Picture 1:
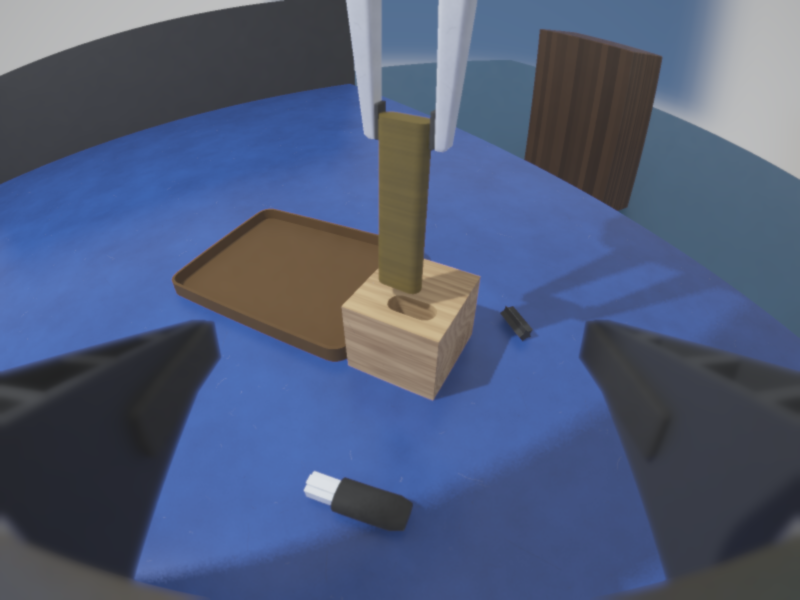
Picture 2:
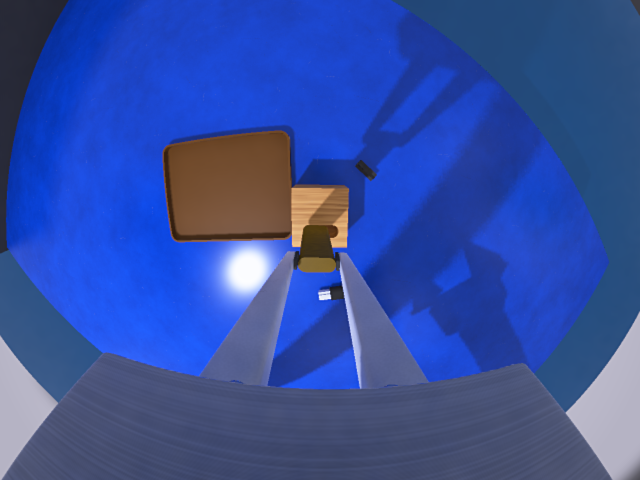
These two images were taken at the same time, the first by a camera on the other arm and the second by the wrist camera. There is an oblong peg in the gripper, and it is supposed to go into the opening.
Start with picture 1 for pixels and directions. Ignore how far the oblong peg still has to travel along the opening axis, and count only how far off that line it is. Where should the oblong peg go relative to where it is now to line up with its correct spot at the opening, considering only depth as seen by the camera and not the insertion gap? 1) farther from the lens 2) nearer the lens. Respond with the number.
2
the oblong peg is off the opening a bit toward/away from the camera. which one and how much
away, 8 mm
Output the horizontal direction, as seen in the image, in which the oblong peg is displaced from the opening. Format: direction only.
left
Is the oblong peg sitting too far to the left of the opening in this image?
Yes
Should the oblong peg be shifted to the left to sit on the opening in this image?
No
